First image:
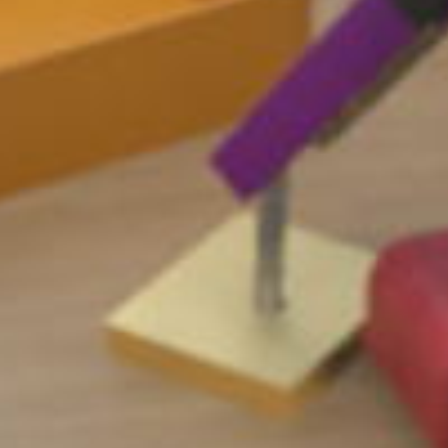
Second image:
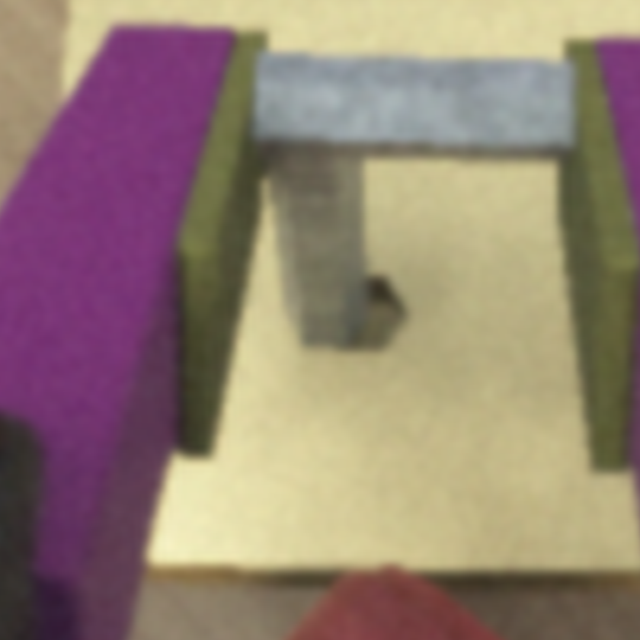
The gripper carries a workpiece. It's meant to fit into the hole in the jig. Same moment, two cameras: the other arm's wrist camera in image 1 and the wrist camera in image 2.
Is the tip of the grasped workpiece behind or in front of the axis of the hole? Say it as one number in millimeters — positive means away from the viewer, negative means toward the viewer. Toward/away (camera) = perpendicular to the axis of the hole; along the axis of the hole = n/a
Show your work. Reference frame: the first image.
The first image: tip at (267, 308), hole at (272, 303)
The second image: tip at (326, 316), hole at (363, 314)
Let g be the gap along the axis, d the offset away from the first image's camera, and s the offset to the right in the first image
s ≈ -1.0 mm
In the first image it looks -1.0 mm out along the axis: 0.84 g + 0.54 d = -1.0
In the second image it looks -2.5 mm across the axis (right is positive): 0.96 d + 0.28 s = -2.5
Solving: g = 0.3 mm, d = -2.3 mm
Answer: -2.3

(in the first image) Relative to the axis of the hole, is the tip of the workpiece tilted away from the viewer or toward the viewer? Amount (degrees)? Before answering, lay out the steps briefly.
If it were straight, the workpiece would be seen about 57° from end-on
It's seen about 60° from end-on
Its back end leans 60 - 57 = 3° away from the viewer, so its tip points toward the viewer
Answer: 3° toward

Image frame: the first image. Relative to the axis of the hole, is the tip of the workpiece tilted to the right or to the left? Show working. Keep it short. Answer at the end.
Tip at (267, 308)
20 mm back along its center line: (271, 214)
If it were straight, that would be at (268, 217)
The difference has a component of 3.5 px to the right
At about 5.4 px/mm, that's 3.5 / 5.4 = 0.6 mm
Its back end leans asin(0.6 / 20) = 2° that way, so its tip points to the left
Answer: Left
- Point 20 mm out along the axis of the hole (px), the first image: (273, 212)
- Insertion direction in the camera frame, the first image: [0.06, 0.72, 0.70]
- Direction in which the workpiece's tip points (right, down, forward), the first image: [0.02, 0.75, 0.66]
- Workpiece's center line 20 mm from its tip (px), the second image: (319, 223)
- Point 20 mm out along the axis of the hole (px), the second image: (339, 220)
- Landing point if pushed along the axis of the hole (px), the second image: (326, 318)
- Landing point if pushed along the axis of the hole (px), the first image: (267, 310)
